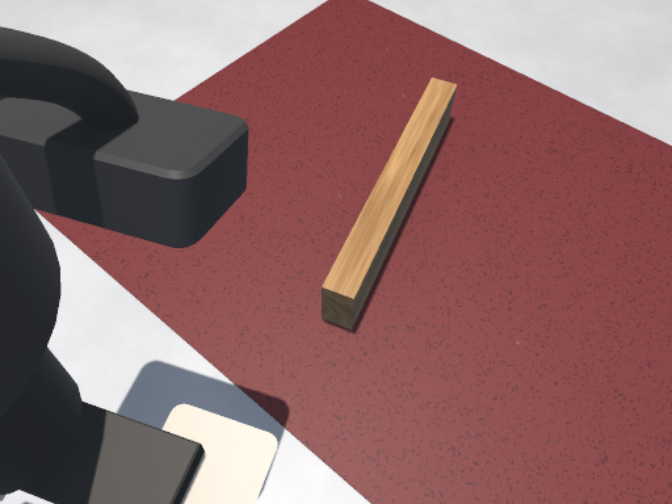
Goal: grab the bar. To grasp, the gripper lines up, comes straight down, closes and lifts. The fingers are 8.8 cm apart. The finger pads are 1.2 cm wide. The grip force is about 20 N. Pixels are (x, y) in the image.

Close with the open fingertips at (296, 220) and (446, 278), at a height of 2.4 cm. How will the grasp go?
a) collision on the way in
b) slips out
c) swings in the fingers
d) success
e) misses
d
